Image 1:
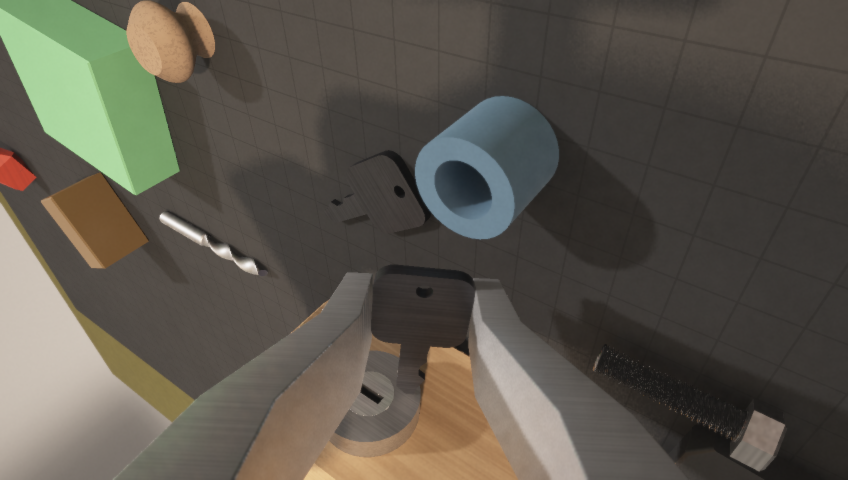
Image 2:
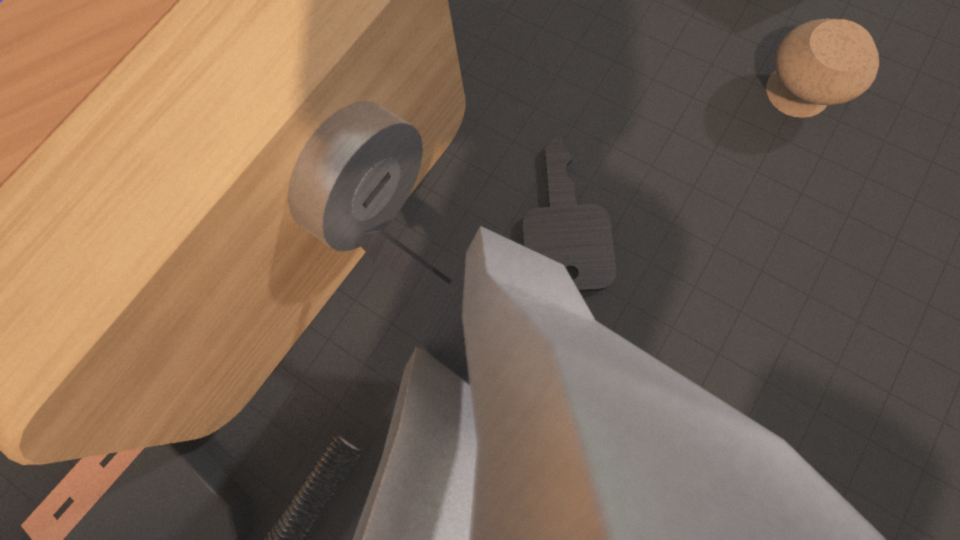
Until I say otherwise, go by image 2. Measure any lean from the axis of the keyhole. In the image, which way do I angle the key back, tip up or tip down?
Tip down
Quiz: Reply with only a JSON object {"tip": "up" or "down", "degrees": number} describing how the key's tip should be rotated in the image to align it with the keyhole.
{"tip": "down", "degrees": 1.7}
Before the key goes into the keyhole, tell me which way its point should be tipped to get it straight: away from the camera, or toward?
Away
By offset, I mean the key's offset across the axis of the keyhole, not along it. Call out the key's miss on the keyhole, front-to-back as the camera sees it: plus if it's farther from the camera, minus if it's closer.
+5.9 mm
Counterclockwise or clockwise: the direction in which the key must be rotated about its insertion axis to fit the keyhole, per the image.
clockwise
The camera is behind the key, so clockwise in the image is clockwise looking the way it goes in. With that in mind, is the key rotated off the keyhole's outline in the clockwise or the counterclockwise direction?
It's rotated off in the counterclockwise direction.
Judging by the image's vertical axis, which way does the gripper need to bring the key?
Up
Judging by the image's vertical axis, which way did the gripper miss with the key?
Down
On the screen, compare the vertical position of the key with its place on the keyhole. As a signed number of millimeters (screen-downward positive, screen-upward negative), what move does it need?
-9.5 mm
